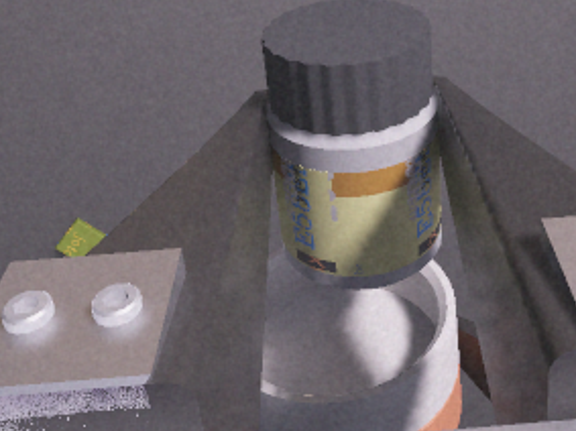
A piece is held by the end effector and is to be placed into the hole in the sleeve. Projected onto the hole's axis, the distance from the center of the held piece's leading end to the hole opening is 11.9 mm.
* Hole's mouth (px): (335, 307)
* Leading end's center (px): (362, 243)
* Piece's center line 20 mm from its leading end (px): (355, 150)
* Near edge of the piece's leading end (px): (369, 289)
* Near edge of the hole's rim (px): (343, 387)
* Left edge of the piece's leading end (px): (294, 250)
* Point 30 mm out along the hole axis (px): (317, 169)
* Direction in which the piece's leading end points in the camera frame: [0.07, 0.92, 0.39]
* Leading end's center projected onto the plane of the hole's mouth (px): (368, 294)
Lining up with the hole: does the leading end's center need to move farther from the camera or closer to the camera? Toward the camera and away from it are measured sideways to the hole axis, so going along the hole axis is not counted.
Closer
